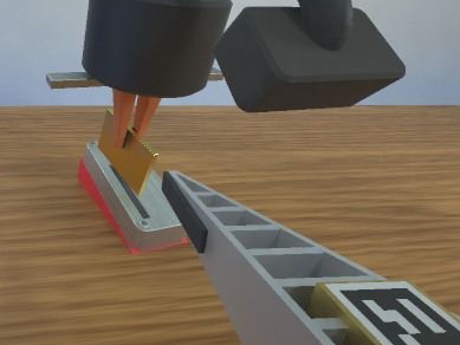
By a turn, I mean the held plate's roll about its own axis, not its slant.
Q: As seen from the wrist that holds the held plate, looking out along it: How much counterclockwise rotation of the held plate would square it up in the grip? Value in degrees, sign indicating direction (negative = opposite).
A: -8

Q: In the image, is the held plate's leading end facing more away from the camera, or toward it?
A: Away
